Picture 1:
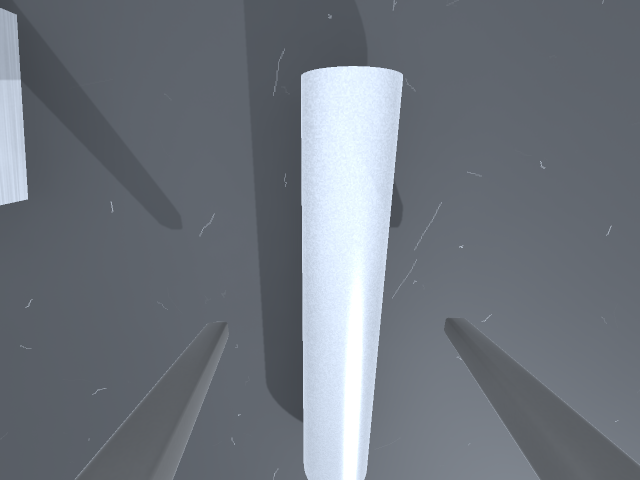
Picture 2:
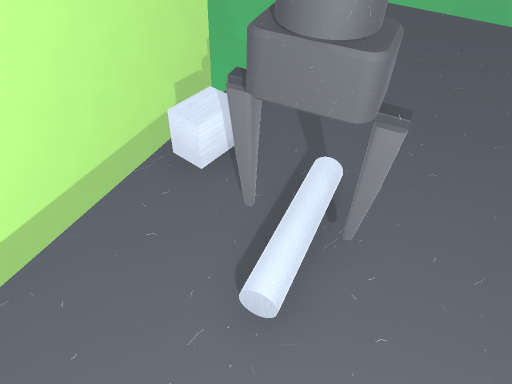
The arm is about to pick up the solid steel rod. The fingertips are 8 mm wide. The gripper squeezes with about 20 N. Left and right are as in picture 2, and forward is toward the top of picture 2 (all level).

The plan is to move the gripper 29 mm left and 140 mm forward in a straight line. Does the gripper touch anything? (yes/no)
yes
